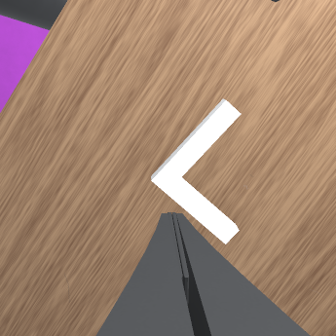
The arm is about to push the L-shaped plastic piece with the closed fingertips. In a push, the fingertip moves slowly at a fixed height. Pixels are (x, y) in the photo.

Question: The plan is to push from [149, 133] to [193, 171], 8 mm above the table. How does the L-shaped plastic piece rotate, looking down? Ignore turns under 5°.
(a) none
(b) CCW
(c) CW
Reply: a
